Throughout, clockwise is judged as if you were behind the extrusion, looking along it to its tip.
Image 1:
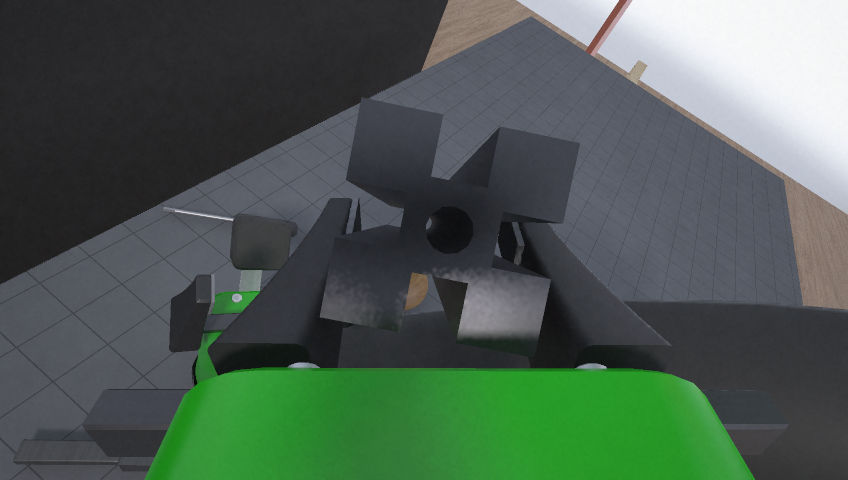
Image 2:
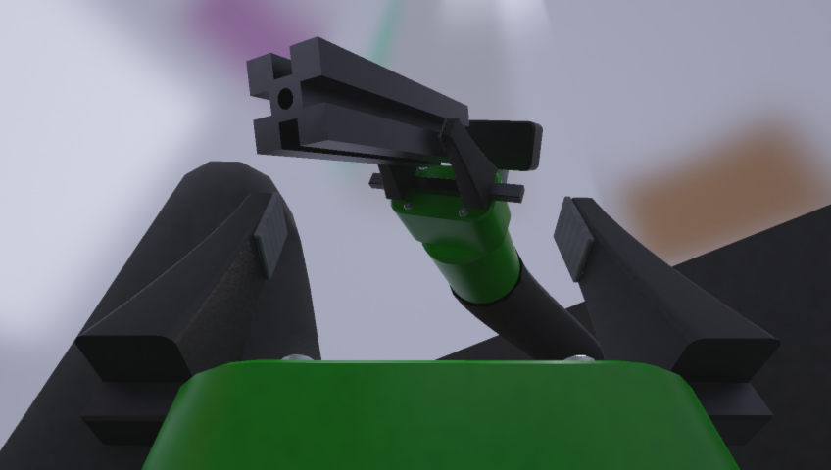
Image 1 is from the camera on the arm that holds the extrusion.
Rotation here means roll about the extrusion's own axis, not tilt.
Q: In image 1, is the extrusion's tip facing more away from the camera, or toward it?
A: Away
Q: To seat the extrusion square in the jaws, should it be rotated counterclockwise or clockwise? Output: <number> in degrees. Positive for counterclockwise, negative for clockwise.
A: 11
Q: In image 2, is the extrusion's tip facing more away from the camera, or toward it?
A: Toward
